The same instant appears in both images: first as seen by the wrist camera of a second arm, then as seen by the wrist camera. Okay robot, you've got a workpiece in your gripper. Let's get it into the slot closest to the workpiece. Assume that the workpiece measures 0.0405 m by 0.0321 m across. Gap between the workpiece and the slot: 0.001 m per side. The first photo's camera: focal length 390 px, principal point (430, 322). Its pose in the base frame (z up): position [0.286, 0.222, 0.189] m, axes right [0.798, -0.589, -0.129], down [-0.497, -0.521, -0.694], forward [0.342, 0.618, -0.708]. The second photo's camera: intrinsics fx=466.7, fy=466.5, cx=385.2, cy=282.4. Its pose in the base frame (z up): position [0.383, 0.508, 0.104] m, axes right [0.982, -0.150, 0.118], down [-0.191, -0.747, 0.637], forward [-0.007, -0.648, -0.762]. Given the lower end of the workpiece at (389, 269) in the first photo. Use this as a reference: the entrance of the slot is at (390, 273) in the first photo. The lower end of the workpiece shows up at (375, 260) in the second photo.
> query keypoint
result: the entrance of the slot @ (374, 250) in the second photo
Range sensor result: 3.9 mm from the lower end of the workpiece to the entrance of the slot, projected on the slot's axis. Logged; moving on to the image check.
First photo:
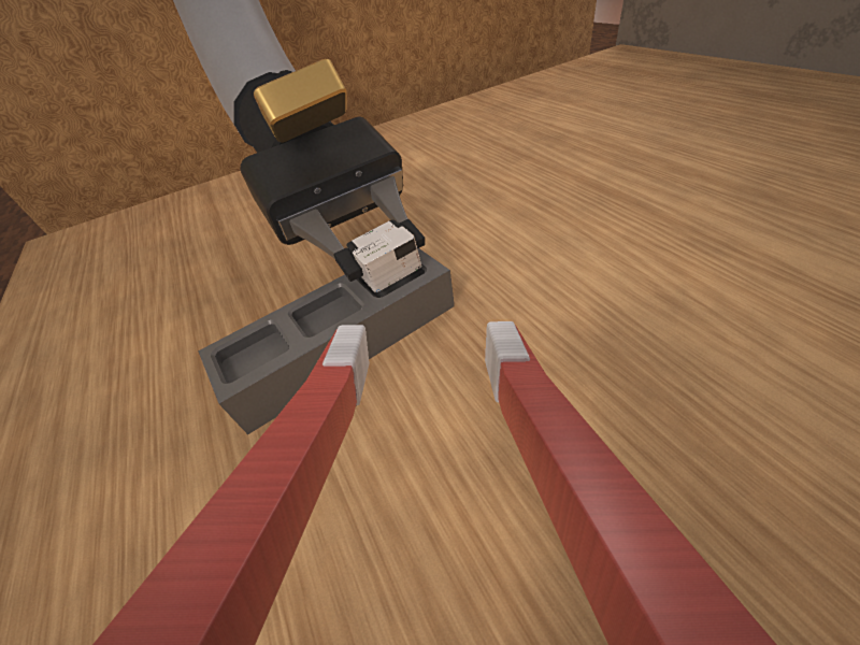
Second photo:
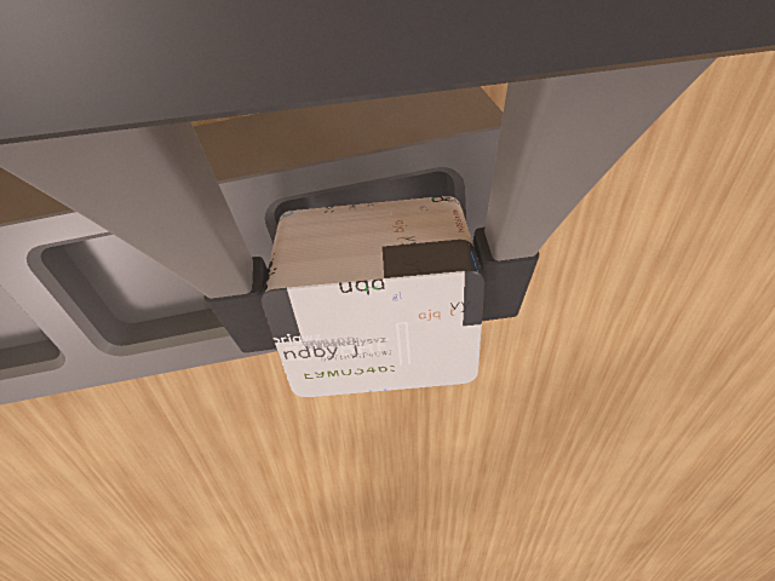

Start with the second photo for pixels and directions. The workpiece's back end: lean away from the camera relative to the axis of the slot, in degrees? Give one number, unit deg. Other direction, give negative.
0.1
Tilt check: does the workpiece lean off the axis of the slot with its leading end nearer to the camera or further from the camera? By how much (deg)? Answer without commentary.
nearer, 0.1°
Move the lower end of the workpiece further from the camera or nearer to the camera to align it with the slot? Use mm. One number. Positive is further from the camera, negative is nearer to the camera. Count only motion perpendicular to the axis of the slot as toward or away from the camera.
0
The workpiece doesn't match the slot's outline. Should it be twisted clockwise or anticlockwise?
anticlockwise
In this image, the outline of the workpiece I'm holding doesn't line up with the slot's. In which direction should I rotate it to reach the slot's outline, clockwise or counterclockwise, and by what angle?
Counterclockwise, 3.9°.
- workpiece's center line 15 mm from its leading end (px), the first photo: (384, 253)
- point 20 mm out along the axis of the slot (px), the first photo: (385, 251)
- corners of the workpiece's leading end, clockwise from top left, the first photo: (356, 272), (401, 247), (423, 266), (375, 293)
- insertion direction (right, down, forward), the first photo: [0.13, 0.69, 0.71]
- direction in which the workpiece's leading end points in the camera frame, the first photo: [0.19, 0.66, 0.73]
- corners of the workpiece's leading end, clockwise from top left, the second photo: (276, 211), (460, 194), (457, 301), (304, 315)
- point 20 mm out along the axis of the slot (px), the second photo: (383, 305)
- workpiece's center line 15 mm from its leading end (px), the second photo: (377, 303)
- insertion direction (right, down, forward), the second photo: [-0.12, -0.64, 0.76]
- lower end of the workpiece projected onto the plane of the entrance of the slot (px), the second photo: (373, 251)
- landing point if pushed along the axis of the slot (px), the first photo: (390, 273)
